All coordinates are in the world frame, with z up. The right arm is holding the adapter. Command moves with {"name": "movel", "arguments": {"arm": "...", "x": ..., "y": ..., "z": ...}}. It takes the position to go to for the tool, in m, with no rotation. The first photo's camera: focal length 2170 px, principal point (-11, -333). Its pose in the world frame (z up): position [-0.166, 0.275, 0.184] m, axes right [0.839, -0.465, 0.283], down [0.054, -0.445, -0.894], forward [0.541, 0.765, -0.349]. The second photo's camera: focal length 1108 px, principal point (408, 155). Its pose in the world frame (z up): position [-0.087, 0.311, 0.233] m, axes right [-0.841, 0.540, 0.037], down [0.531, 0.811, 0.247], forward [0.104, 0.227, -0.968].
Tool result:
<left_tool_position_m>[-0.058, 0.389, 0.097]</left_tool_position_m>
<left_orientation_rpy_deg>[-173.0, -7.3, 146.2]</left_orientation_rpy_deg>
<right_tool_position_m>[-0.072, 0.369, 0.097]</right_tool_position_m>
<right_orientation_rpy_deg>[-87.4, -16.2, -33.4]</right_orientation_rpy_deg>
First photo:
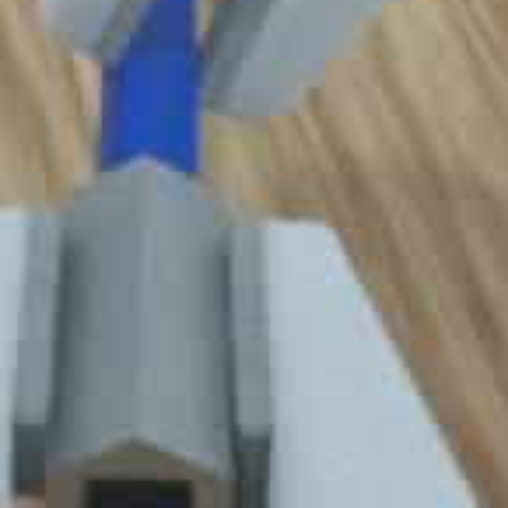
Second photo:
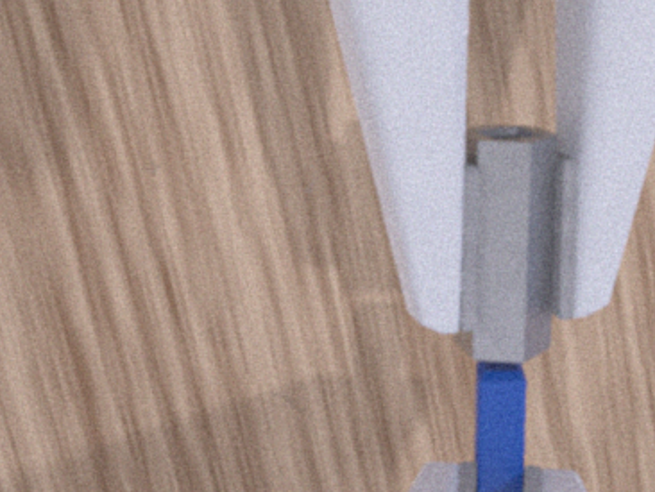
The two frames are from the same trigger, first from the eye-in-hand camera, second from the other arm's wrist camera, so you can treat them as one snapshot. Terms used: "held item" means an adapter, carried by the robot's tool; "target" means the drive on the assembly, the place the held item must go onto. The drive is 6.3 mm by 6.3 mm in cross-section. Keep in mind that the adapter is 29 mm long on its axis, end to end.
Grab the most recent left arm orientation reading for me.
[-173.0, -7.3, 146.2]
